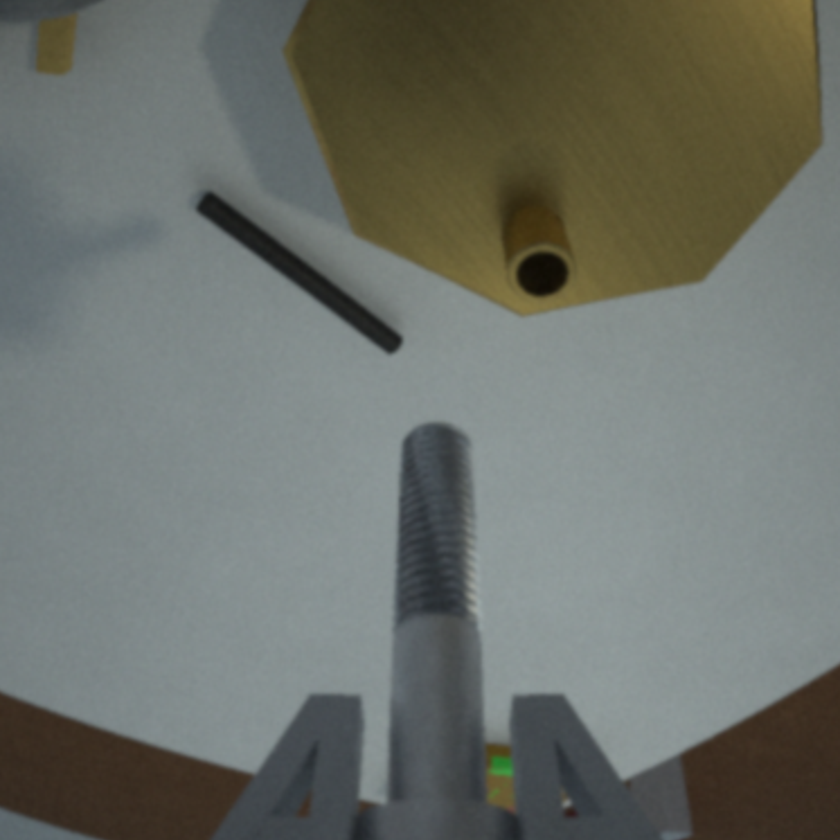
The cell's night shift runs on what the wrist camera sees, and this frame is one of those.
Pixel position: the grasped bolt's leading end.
[436, 446]
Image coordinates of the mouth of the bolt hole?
[542, 274]
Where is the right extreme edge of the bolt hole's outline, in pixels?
[569, 272]
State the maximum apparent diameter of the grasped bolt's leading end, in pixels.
70
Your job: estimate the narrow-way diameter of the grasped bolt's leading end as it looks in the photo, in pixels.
51
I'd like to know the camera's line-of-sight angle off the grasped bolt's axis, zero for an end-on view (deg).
43
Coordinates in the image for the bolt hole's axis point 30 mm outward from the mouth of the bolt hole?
[569, 400]
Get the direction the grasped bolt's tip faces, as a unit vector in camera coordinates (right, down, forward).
[0.00, -0.71, 0.71]
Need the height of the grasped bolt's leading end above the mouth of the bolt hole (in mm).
39
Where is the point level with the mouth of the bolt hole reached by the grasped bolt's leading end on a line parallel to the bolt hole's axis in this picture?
[438, 270]
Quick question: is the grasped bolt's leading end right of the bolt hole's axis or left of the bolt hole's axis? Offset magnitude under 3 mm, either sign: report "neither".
left
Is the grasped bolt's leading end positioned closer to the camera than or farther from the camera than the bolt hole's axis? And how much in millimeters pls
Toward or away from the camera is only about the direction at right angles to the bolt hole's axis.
3 mm closer
